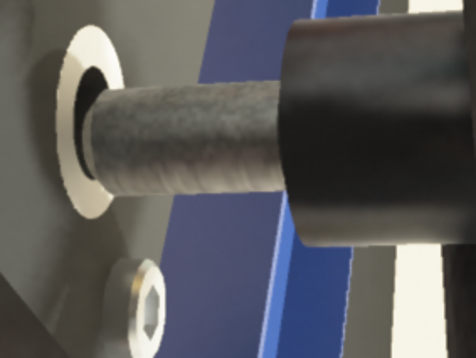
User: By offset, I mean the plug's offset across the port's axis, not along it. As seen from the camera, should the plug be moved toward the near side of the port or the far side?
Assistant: far
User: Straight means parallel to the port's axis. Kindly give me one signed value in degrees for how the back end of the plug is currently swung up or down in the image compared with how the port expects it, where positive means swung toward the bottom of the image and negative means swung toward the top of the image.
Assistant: -5°
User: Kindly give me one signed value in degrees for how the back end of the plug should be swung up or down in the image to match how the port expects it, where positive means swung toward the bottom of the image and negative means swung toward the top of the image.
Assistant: +5°
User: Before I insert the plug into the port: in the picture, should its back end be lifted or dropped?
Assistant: Dropped
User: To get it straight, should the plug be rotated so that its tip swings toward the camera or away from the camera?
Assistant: Toward the camera
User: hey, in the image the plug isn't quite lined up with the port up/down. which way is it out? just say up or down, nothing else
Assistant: down
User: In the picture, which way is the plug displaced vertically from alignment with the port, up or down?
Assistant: Down
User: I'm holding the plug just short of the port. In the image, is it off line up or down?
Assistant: down
